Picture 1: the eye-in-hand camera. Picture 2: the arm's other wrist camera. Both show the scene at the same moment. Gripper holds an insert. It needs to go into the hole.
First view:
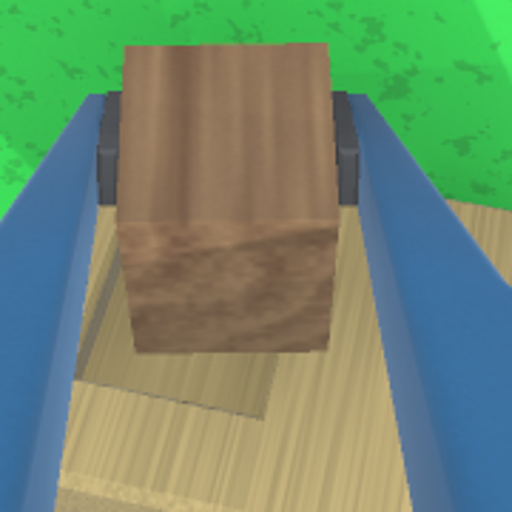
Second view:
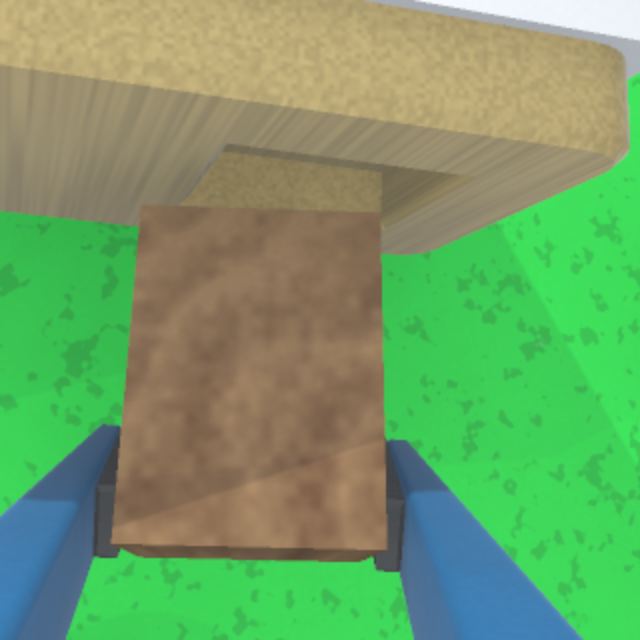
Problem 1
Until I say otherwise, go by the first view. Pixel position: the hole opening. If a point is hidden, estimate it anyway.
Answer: (186, 314)
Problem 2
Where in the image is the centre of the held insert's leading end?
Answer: (230, 268)
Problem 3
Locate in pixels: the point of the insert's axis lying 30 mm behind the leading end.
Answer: (227, 139)
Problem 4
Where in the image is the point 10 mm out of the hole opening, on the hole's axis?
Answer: (185, 268)
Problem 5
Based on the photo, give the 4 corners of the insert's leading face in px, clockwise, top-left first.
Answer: (141, 191), (319, 188), (328, 351), (135, 354)
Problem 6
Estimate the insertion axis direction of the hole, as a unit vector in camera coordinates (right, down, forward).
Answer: [-0.01, 0.72, 0.70]
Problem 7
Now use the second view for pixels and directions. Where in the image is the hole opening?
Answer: (315, 192)
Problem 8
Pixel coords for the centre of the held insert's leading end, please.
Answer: (259, 248)
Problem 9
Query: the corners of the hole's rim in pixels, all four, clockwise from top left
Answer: (231, 146), (464, 178), (380, 226), (187, 203)
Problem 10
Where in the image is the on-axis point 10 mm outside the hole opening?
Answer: (311, 279)
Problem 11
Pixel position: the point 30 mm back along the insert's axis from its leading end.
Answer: (250, 529)
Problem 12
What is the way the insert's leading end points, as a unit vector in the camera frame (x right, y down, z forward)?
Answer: [0.02, -0.91, 0.42]
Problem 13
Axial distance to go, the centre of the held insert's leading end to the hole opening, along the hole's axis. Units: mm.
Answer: 6 mm
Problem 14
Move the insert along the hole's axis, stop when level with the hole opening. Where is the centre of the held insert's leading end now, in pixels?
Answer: (263, 195)
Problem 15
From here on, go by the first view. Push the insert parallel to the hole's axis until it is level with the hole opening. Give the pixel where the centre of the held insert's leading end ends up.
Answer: (230, 296)
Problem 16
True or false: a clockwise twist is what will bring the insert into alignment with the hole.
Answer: True
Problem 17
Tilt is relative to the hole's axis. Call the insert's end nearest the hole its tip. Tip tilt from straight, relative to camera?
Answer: 8° away from the camera.
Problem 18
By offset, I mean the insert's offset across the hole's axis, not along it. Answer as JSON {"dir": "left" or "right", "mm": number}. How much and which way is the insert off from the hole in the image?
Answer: {"dir": "right", "mm": 6}
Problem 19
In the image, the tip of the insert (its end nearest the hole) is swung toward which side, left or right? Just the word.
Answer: right
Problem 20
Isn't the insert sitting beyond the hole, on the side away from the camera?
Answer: Yes
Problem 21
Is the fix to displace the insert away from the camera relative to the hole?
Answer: No
